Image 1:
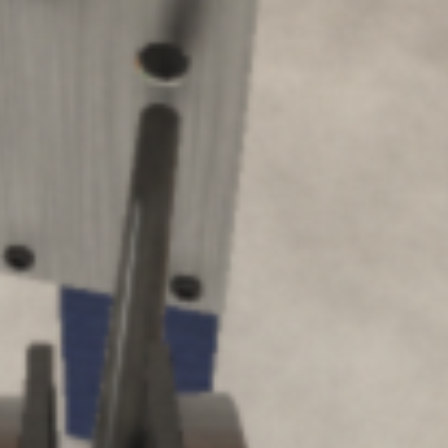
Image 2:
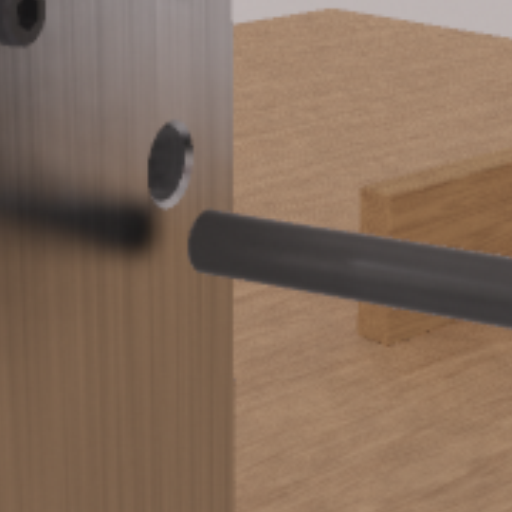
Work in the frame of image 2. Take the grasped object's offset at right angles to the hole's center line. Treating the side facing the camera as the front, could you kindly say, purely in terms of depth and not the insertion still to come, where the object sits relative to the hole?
Behind it
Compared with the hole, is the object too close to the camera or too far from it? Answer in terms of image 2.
Too far
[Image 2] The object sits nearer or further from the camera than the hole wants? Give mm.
Further, 2.1 mm.
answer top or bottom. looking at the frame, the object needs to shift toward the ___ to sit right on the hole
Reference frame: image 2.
top
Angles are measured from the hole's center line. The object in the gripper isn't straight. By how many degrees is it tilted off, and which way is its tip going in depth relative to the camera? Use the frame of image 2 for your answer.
3°, tip toward the camera
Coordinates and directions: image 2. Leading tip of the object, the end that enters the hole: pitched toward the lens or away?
Toward the lens
